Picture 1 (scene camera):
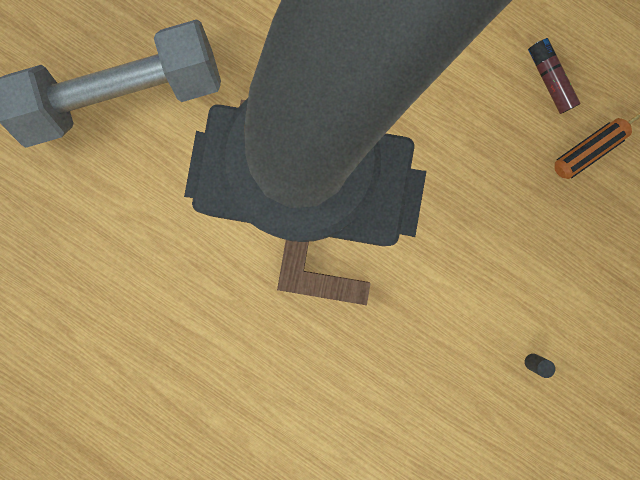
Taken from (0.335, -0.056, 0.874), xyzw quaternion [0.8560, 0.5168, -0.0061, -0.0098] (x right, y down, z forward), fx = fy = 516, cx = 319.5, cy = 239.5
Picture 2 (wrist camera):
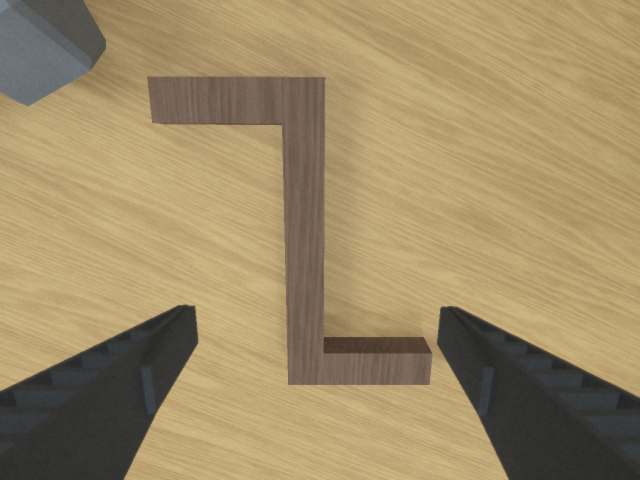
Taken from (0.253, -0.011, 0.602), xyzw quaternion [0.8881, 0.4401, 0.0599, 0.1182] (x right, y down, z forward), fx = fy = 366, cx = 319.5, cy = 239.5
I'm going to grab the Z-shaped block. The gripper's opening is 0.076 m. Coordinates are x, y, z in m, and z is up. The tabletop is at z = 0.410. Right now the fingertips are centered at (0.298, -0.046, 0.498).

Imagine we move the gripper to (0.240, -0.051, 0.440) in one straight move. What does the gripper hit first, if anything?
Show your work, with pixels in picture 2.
Path of the gripper's tip: (317, 324) to (227, 173)
Height above the table: 0.088 m to 0.030 m
Nothing is in the way.
Answer: Nothing
